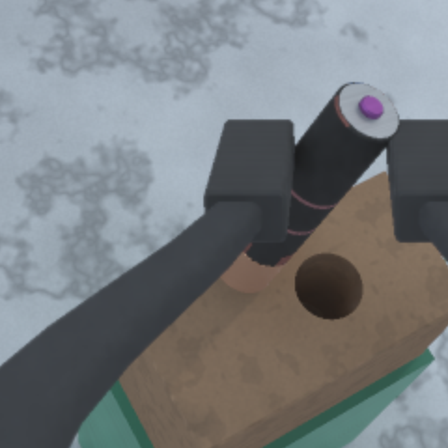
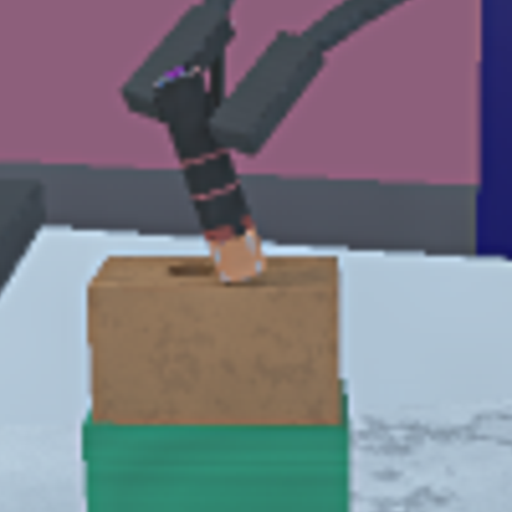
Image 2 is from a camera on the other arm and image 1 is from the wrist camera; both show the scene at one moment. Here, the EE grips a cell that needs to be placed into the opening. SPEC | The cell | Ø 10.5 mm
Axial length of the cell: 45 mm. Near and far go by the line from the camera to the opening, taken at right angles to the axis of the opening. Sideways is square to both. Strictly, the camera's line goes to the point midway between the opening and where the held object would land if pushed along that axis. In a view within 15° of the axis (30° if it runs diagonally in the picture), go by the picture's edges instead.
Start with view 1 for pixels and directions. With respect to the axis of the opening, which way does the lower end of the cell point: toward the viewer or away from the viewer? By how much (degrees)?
toward, 15.9 deg
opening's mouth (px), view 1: [329, 285]
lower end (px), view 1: [242, 265]
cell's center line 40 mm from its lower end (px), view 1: [355, 126]
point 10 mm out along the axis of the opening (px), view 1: [342, 264]
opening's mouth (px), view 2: [191, 270]
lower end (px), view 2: [244, 274]
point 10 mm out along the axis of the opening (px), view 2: [191, 225]
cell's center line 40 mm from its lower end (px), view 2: [182, 94]
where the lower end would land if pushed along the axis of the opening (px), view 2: [244, 281]
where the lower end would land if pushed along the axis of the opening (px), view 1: [240, 269]
